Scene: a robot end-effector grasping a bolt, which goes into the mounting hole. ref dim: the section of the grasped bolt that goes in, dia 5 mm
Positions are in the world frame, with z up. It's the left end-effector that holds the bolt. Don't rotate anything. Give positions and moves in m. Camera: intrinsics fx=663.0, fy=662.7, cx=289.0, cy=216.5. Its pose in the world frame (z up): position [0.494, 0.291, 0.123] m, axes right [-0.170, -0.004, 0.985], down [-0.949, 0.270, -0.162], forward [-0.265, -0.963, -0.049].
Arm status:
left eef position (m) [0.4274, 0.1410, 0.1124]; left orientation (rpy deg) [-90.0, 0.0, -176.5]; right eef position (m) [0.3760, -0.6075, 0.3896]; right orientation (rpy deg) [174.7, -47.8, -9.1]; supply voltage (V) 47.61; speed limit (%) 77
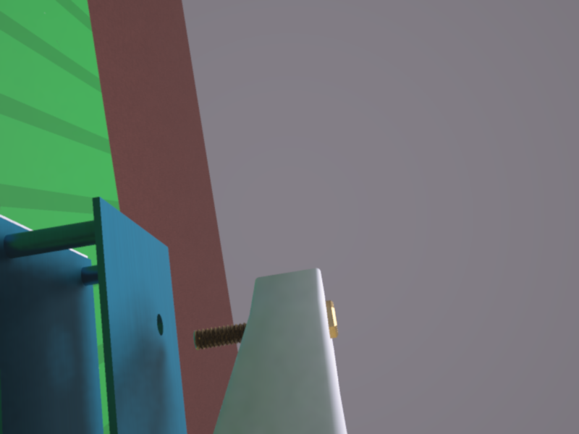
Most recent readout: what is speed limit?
77%

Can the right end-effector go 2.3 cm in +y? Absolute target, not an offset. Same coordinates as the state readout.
[0.3760, -0.5845, 0.3896]
